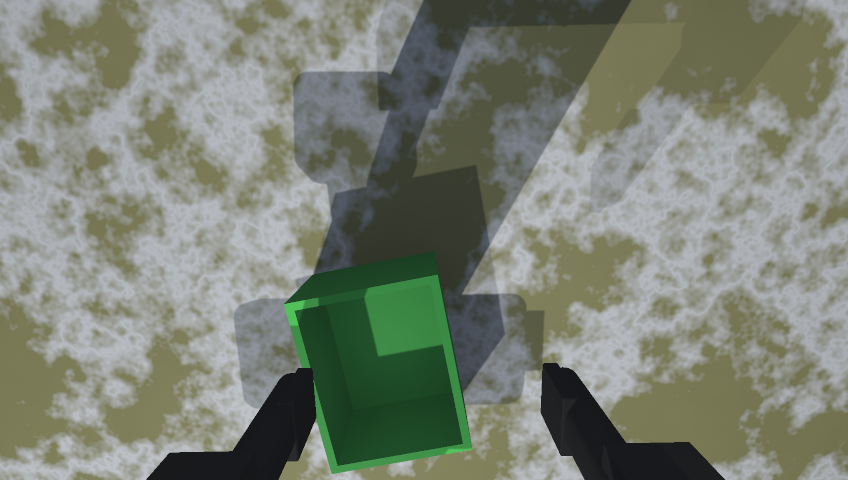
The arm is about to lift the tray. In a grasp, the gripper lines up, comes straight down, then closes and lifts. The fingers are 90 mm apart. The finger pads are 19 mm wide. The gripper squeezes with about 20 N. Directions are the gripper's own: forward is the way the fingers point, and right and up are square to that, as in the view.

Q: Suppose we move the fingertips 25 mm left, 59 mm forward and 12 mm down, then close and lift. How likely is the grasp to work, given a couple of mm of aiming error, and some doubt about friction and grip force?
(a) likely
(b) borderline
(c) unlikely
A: a

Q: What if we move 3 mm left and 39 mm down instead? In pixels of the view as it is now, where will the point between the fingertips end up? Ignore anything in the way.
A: [421, 476]

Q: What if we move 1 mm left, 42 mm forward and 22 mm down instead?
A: [425, 382]

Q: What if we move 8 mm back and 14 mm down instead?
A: [428, 433]
